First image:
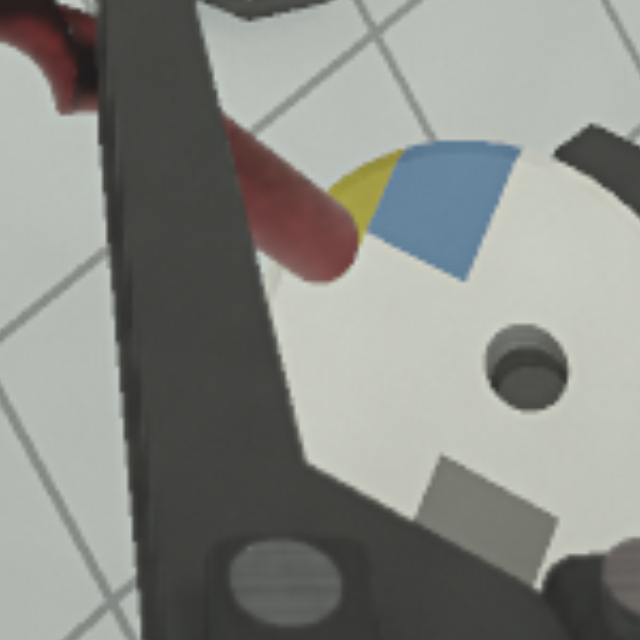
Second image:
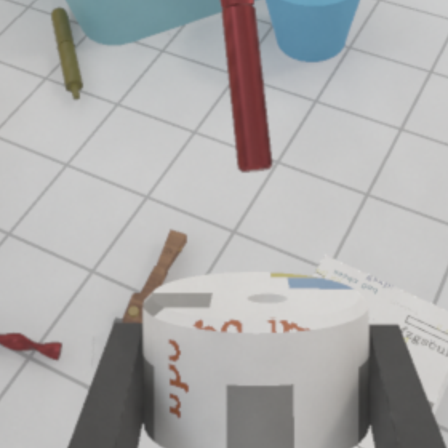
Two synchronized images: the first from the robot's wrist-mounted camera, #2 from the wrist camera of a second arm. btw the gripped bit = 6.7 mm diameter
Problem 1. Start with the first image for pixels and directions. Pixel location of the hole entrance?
[526, 367]

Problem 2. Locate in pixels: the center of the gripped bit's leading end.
[321, 241]

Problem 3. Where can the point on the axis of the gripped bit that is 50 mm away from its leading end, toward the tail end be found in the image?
[84, 68]

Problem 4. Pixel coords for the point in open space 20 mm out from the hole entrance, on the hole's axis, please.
[514, 314]

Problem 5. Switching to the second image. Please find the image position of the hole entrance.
[267, 298]

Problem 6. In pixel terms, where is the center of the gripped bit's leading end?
[255, 170]

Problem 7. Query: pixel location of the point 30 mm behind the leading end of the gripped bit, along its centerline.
[239, 16]

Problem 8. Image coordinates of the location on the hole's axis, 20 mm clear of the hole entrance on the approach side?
[267, 180]

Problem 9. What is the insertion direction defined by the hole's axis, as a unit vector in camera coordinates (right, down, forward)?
[0.00, 1.00, -0.02]

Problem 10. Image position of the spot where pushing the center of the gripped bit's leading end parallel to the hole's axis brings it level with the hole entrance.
[256, 278]

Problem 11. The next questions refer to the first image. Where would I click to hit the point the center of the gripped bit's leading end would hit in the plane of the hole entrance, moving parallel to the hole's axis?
[347, 298]

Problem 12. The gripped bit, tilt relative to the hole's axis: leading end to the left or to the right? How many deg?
right, 12 degrees

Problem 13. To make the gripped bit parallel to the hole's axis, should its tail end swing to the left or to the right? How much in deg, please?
right, 12 degrees

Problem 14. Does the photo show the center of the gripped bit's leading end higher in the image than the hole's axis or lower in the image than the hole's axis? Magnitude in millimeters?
higher, 6.3 mm

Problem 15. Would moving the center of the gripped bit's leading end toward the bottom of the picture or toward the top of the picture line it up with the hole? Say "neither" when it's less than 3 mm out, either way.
down

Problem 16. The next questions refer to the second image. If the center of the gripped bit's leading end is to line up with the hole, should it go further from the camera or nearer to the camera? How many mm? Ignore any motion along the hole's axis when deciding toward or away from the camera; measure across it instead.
nearer, 15.5 mm

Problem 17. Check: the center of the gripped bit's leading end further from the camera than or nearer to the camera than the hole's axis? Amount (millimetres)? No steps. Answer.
further, 15.5 mm
